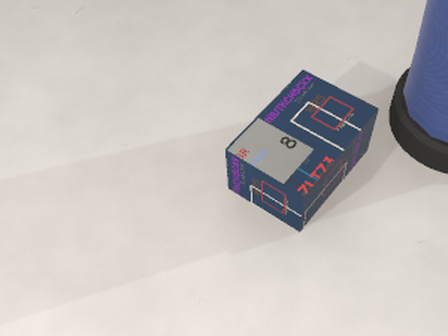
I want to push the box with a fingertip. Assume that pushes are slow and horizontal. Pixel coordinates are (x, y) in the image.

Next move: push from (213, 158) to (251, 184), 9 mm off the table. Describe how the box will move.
It slides, and turns counterclockwise by about 25° (seen from above).
